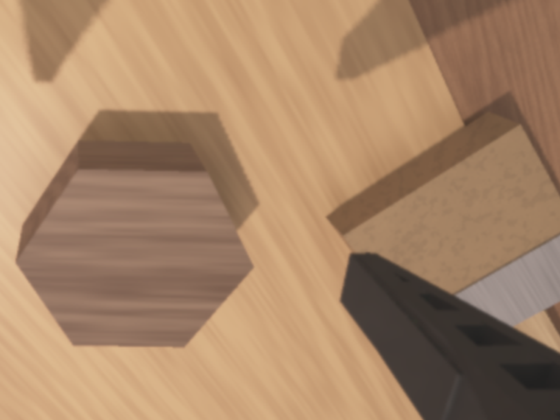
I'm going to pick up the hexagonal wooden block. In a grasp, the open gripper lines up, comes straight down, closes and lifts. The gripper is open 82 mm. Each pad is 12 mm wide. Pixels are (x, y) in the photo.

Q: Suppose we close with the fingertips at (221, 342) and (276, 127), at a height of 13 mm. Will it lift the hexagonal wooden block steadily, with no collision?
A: No.
